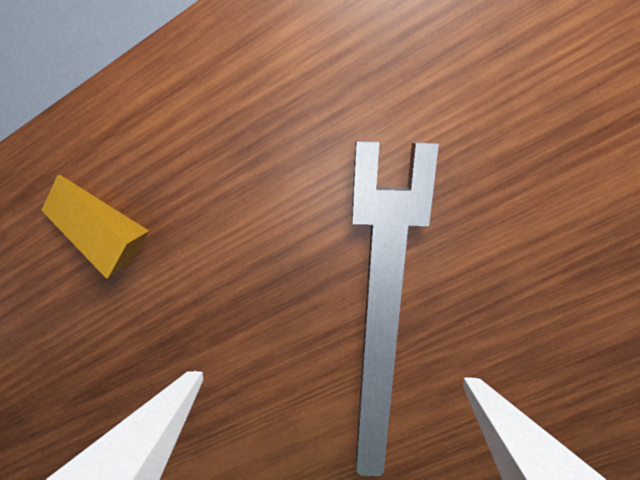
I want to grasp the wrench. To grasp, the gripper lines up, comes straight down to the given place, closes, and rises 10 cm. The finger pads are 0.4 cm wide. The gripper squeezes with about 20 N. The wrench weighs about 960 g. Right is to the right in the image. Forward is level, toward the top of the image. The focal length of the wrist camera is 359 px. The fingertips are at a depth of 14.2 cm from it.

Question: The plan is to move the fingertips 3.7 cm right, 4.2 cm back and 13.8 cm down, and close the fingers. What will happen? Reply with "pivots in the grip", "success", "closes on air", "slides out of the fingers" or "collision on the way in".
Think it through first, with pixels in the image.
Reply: Open fingertips: (314, 306) and (444, 308)
Their height above the table: 0.9 cm
Way in: clear.
The fingers overlap it by 0.5 cm from their tips.
Width at the pads: 2.4 cm
Once gripped, the pads press on it head-on.
Weight: about 960 g
Center of mass: (381, 315), 0.8 cm horizontally from the middle of where it's gripped
The pads can hold that.
Answer: success
